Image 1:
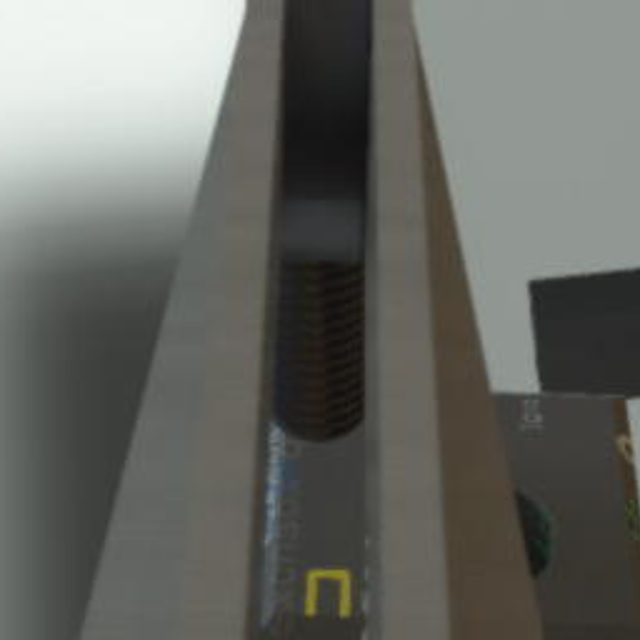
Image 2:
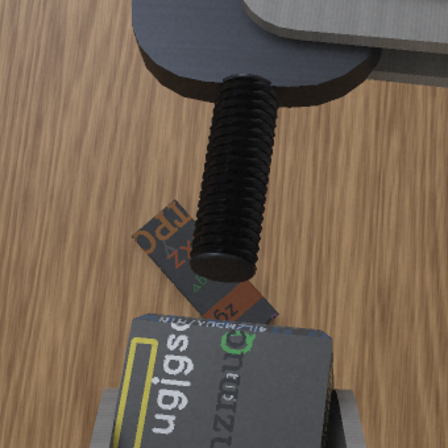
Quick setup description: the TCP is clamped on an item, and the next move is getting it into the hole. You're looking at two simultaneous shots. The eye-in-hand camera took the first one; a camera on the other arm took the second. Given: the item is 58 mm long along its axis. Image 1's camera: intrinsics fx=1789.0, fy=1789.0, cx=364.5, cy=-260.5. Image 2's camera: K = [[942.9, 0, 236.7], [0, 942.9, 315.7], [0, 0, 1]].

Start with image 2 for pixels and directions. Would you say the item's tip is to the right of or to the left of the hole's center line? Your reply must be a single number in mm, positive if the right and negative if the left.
-9.1

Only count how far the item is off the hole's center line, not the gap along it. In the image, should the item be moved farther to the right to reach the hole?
Yes

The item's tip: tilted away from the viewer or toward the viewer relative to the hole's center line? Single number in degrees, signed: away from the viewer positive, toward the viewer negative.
0

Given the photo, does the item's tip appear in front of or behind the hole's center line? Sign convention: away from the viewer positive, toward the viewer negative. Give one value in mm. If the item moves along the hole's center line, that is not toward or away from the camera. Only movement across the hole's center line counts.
-15.4

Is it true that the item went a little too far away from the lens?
No

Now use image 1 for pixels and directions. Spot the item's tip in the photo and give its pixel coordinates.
(317, 400)

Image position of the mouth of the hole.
(496, 533)

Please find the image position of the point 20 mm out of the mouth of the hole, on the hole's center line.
(511, 379)

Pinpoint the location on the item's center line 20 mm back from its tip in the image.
(322, 238)

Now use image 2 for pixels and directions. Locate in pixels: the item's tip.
(221, 270)

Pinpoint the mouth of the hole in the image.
(269, 366)

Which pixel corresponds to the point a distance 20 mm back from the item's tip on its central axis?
(240, 148)

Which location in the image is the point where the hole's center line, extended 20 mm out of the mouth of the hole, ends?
(285, 249)

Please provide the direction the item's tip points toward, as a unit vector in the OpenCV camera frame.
[-0.13, 0.93, -0.34]

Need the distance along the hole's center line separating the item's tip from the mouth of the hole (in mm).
8.6

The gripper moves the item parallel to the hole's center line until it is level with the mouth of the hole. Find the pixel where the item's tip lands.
(213, 326)

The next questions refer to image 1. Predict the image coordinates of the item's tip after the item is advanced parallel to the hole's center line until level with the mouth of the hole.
(316, 463)

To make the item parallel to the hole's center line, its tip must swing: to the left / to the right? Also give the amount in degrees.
0 degrees
